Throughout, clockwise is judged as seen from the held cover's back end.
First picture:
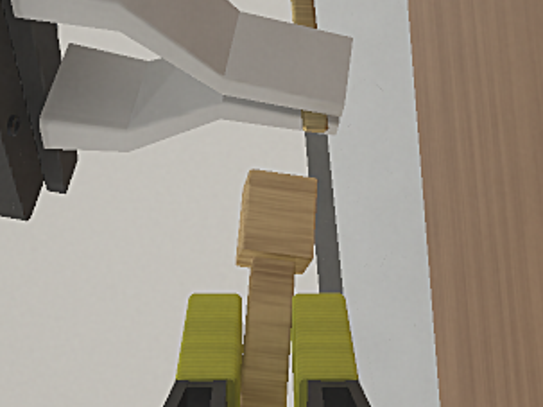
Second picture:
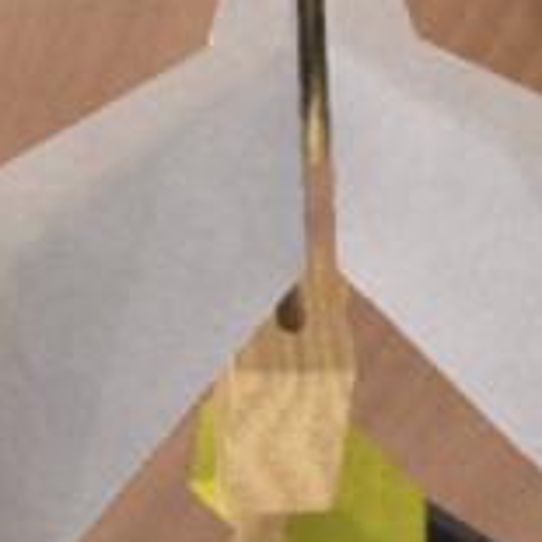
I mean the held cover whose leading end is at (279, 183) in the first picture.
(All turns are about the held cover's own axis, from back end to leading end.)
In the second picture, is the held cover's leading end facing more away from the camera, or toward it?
Toward
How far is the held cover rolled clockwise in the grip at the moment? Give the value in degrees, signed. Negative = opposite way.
+10
